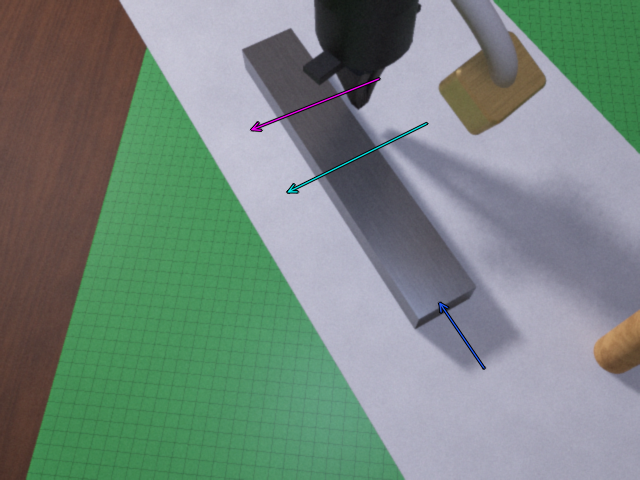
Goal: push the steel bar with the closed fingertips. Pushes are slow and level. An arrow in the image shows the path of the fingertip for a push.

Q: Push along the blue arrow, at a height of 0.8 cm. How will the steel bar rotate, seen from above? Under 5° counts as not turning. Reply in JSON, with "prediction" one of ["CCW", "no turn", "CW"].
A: {"prediction": "no turn"}
